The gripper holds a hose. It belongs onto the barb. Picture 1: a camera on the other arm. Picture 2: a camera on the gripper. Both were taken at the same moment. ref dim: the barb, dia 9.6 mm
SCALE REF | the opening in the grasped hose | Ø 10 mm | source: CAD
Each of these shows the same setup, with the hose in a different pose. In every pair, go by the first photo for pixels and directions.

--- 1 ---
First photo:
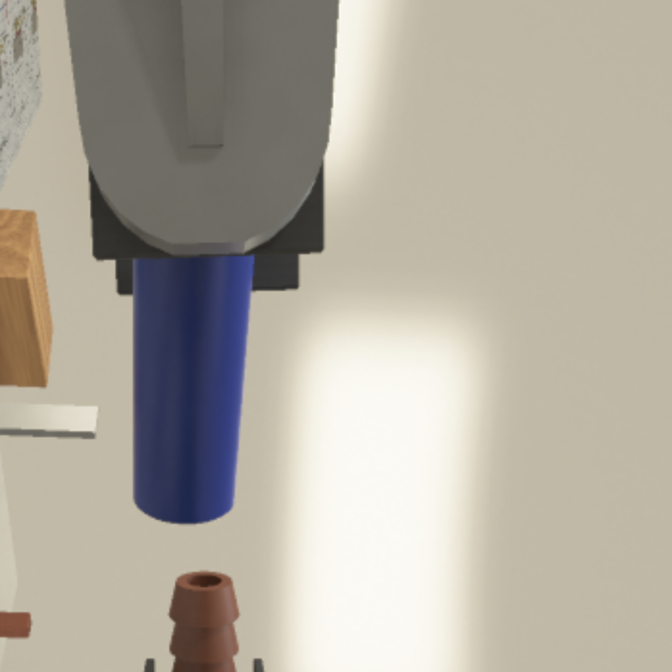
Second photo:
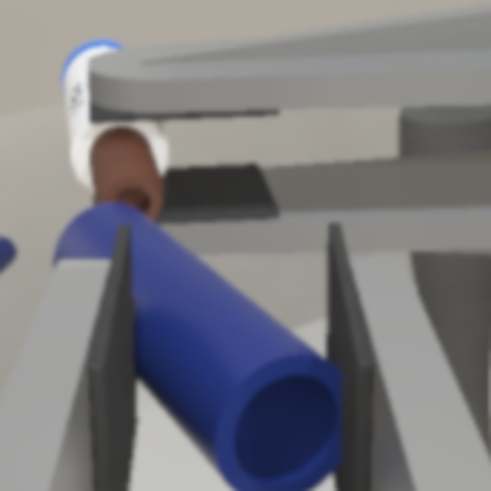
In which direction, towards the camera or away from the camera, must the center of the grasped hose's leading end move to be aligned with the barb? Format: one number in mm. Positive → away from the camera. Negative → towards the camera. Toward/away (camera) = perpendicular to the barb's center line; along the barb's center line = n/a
-4.2

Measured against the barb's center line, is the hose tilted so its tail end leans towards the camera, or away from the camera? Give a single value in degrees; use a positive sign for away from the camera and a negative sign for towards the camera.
-15

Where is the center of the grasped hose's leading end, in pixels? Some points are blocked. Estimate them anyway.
(183, 499)

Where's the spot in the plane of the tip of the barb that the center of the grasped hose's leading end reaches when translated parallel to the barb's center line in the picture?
(184, 570)

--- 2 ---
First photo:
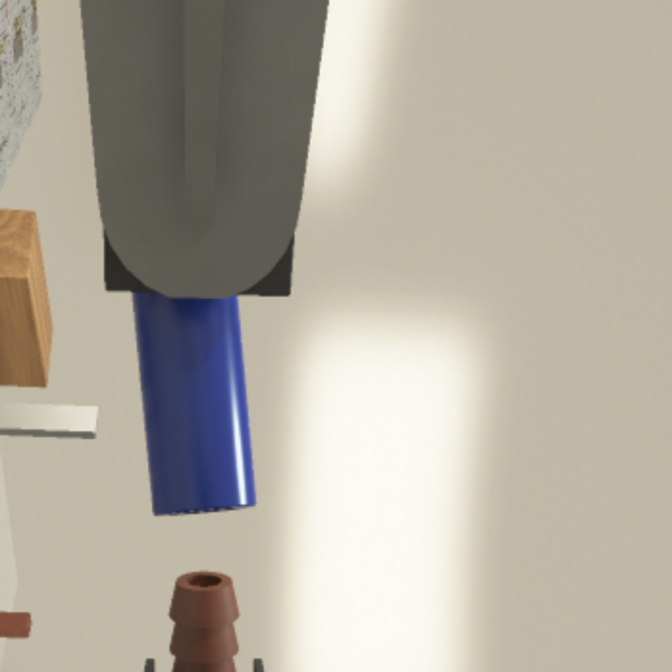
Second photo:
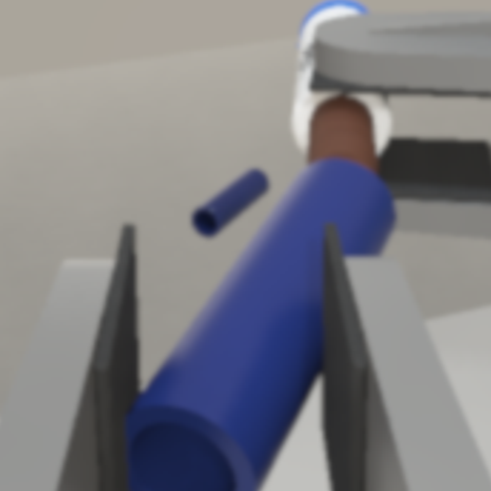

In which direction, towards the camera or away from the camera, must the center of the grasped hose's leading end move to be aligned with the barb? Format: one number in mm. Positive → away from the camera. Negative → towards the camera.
-0.1

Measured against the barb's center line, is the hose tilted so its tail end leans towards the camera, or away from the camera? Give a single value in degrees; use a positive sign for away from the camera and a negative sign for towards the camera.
17

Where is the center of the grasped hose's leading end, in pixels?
(205, 511)

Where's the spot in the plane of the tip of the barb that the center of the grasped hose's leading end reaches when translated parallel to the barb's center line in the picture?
(205, 580)

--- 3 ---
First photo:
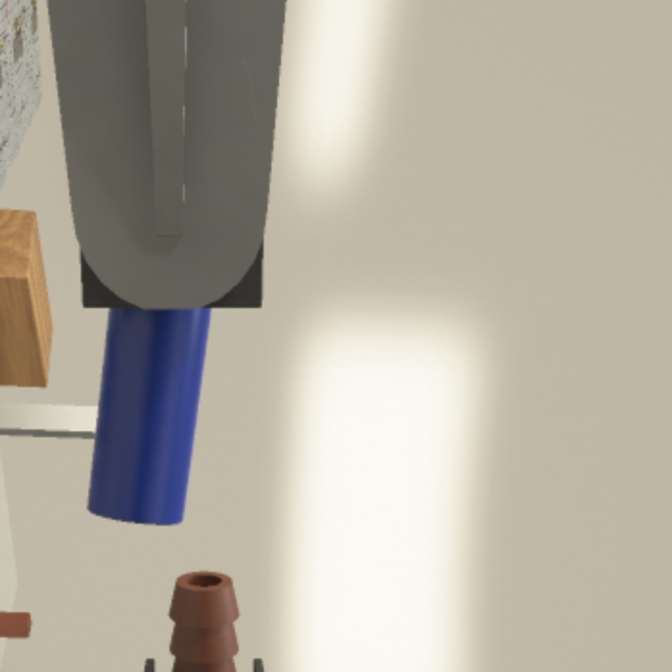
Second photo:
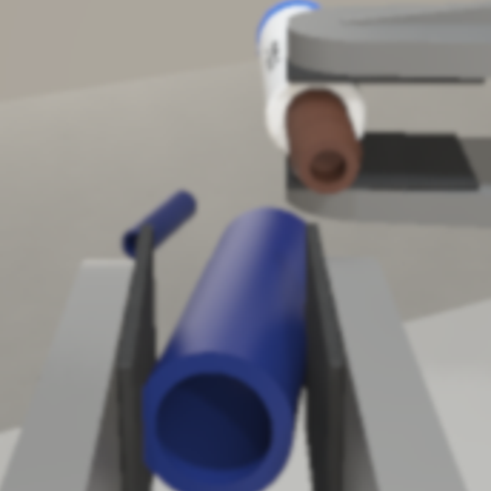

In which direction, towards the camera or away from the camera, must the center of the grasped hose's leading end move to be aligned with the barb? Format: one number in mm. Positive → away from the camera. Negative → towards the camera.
-8.2

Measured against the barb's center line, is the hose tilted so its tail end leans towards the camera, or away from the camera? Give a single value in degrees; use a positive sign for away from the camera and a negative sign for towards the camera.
7

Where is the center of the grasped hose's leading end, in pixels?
(135, 516)

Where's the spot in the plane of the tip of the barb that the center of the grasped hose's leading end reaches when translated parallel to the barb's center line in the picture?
(136, 562)

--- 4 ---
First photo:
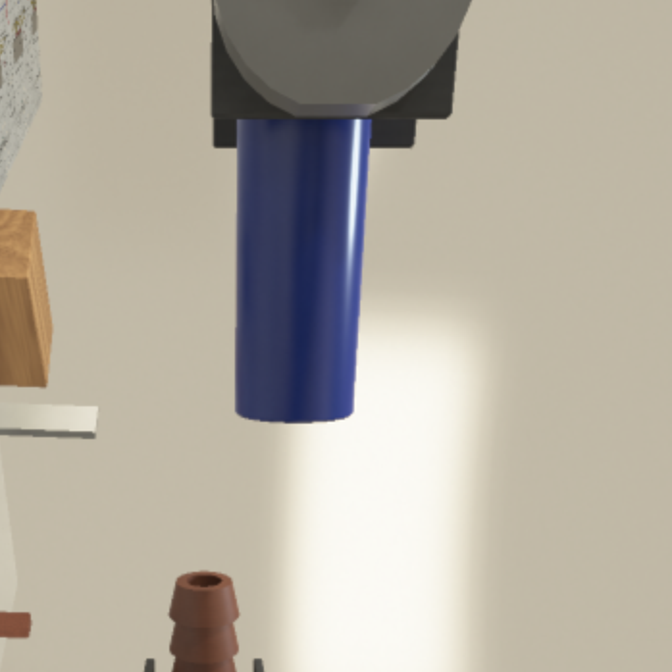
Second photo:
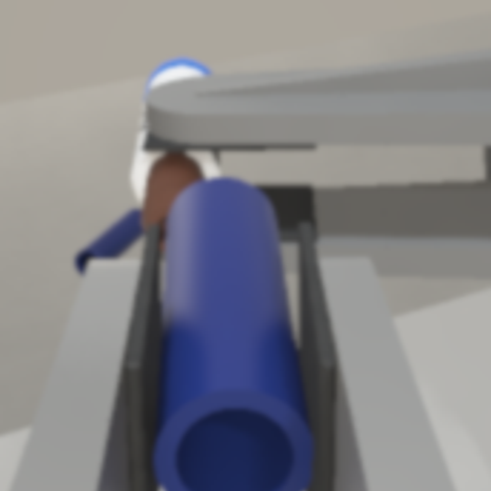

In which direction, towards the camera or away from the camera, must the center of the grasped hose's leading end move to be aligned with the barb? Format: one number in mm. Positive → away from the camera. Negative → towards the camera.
6.8

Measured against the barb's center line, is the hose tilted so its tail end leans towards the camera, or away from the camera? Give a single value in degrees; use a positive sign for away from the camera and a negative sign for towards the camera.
-1

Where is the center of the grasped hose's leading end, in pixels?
(293, 413)

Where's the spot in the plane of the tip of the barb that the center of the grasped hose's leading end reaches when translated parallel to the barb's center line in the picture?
(286, 600)

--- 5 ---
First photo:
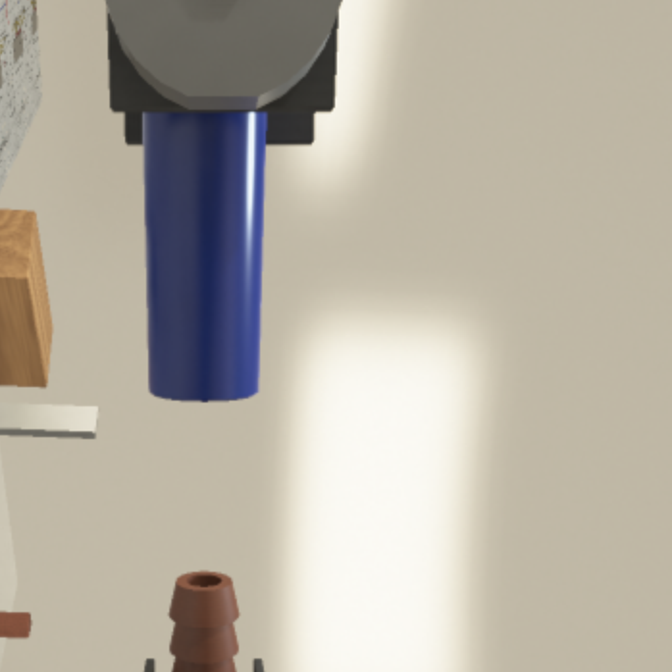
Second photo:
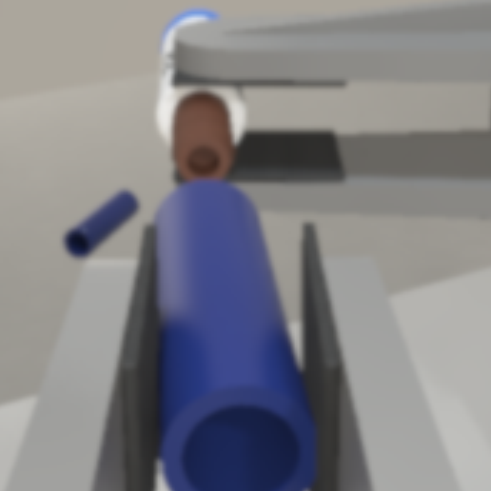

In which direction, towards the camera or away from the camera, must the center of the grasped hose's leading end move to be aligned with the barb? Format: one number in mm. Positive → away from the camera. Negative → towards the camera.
0.0

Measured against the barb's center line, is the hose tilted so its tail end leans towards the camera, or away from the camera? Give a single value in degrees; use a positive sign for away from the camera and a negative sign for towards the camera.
-3

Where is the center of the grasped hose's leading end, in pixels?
(203, 392)

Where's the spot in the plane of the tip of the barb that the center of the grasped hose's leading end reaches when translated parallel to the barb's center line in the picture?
(203, 580)

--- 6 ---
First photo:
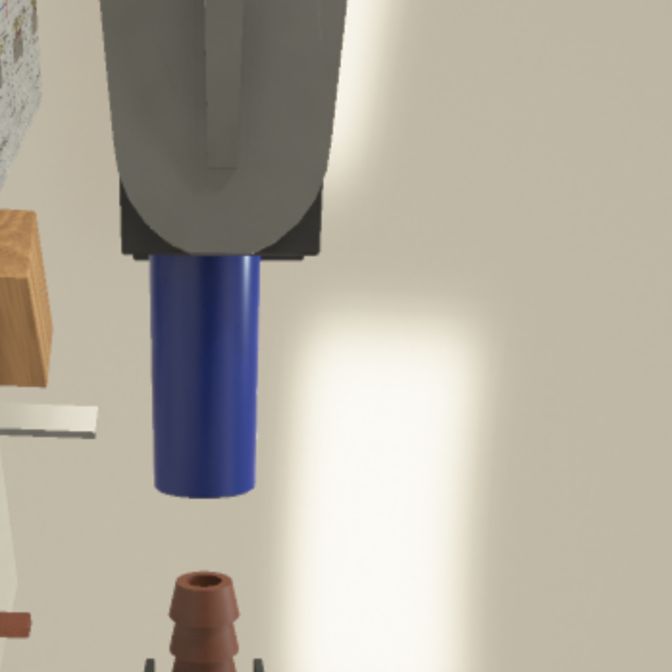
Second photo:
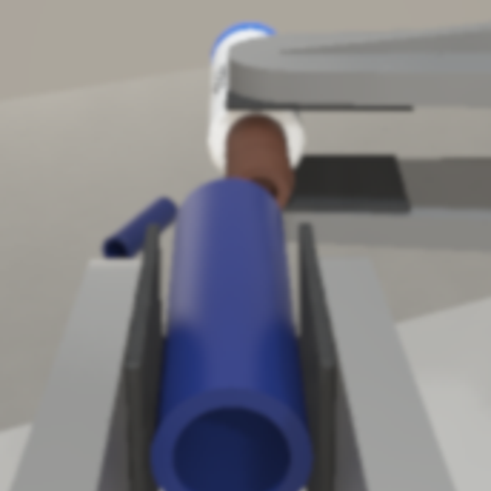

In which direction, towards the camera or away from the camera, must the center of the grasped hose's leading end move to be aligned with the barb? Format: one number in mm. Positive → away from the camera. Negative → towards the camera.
-4.2

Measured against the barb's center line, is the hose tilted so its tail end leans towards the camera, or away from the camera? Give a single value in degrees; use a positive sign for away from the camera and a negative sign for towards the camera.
0

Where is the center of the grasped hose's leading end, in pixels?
(204, 486)

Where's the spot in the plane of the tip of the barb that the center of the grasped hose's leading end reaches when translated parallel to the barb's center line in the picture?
(204, 570)
